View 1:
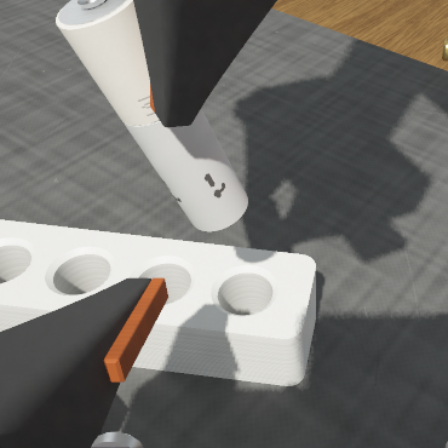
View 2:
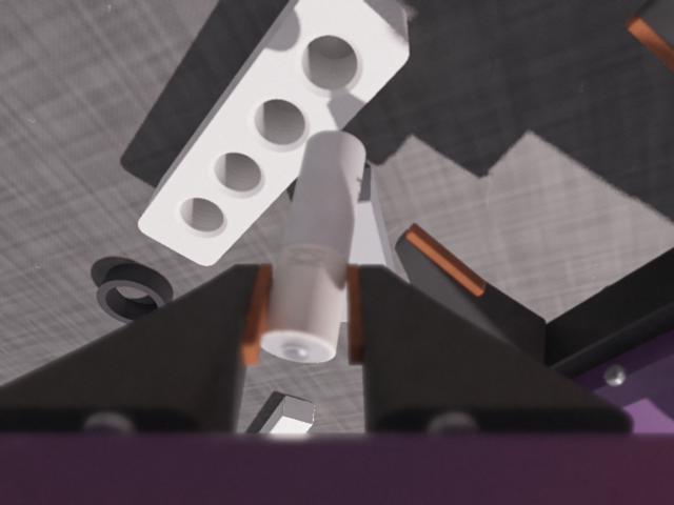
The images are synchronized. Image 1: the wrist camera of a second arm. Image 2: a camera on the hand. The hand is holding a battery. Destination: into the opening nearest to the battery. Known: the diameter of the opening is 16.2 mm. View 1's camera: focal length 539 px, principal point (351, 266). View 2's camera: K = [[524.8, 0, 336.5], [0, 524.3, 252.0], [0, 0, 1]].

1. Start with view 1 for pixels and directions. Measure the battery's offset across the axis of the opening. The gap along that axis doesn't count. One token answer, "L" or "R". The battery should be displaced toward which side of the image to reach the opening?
R
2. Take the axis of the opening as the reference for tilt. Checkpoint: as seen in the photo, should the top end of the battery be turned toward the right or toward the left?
right
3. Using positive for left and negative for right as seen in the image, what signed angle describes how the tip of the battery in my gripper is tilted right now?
-16°
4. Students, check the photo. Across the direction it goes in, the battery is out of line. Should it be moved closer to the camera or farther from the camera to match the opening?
Farther
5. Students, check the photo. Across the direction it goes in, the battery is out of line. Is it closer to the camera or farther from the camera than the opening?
Closer
